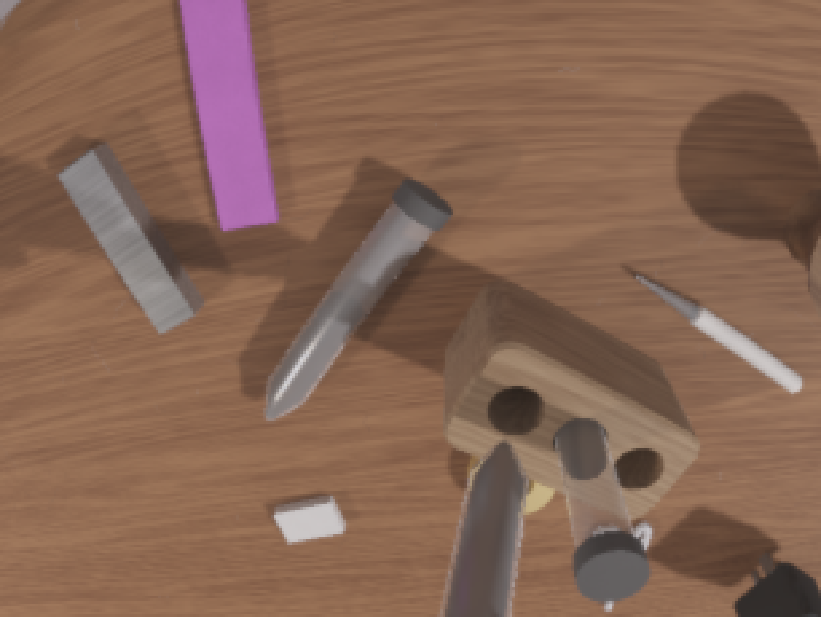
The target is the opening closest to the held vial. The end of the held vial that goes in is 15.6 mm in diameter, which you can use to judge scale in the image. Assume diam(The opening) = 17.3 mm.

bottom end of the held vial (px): (504, 444)
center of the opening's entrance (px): (516, 411)
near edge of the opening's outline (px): (513, 386)
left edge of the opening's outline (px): (487, 414)
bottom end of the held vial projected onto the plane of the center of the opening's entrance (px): (501, 411)

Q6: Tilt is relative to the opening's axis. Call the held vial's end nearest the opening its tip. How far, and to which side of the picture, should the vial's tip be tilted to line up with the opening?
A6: 11° to the left

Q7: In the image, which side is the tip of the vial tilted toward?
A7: Right

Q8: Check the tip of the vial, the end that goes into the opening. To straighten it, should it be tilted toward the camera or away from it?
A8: Away from it

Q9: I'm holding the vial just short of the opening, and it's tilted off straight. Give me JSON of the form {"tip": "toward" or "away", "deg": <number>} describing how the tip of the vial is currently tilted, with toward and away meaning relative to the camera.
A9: {"tip": "toward", "deg": 6}
